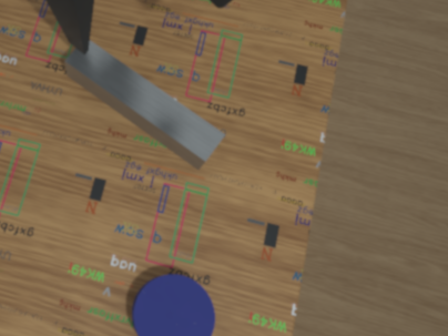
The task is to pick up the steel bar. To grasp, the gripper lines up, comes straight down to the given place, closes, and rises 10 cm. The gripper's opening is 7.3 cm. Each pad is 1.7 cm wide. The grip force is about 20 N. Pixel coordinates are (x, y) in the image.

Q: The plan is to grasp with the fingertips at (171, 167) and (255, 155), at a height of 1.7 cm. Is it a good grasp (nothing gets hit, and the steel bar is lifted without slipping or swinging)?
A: No.
